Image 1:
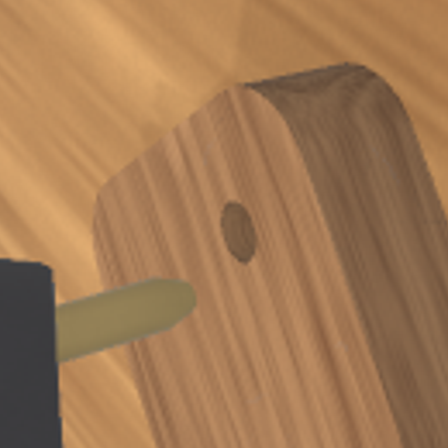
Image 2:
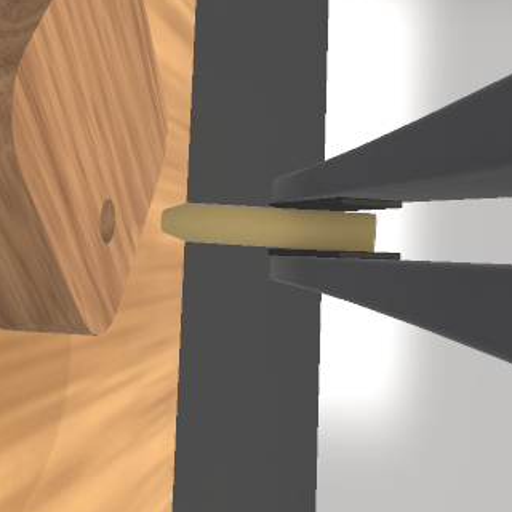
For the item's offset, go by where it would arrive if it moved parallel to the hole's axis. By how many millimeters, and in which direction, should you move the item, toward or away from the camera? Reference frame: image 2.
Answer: 6.6 mm away from the camera
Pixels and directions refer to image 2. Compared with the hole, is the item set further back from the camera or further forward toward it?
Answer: Further forward
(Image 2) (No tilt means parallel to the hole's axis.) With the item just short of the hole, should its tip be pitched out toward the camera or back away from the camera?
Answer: Out toward the camera
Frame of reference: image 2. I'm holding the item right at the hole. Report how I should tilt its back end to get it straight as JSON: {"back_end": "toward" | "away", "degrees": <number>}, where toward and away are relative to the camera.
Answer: {"back_end": "away", "degrees": 3}
